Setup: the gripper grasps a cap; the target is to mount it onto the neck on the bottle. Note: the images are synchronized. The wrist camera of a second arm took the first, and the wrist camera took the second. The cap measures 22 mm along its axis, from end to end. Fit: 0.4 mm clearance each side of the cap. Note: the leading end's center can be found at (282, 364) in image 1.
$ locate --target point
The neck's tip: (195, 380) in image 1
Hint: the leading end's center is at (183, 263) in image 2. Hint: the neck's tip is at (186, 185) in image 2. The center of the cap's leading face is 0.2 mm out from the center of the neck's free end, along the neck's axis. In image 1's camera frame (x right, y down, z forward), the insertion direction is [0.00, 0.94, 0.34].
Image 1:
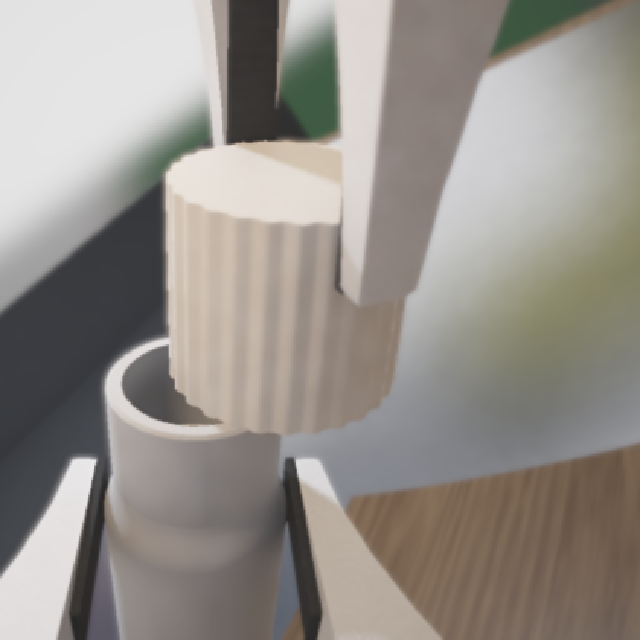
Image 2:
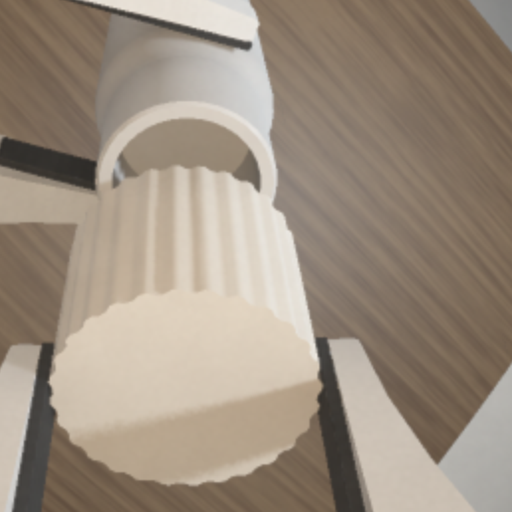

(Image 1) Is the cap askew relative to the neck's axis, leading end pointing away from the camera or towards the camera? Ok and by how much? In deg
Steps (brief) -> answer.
If it were straight, the cap would be seen about 56° from end-on
It's seen about 56° from end-on
Its rear end leans 56 - 56 = 0°
Final answer: 0°
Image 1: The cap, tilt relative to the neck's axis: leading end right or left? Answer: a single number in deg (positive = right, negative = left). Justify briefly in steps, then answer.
Leading end at (282, 364)
20 mm back along its center line: (292, 197)
If it were straight, that would be at (292, 197)
The difference has a component of 0.0 px left
At about 9.93 px/mm, that's 0.0 / 9.93 = 0.0 mm
Its rear end leans asin(0.0 / 20) = 0° that way
Final answer: 0
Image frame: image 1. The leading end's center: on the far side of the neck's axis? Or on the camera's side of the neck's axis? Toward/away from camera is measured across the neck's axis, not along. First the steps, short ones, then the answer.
Image 1: leading end at (282, 364), neck at (195, 380)
Image 2: leading end at (183, 263), neck at (186, 185)
Let g be the gap along the axis, d the offset away from image 1's camera, and s the offset to the right in image 1
s ≈ 9.5 mm
In image 1 it looks 1.7 mm out along the axis: 0.82 g + 0.57 d - 0.04 s = 1.7
In image 2 it looks -0.6 mm across the axis (right is positive): 0.92 d - 0.39 s = -0.6
Solving: g = 0.2 mm, d = 3.4 mm
Final answer: far side
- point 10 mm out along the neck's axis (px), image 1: (195, 300)
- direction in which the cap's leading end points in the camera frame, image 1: [0.00, 0.94, 0.34]
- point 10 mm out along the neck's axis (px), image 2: (187, 235)
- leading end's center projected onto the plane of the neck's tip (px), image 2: (183, 262)
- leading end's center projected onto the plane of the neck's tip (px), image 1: (282, 365)
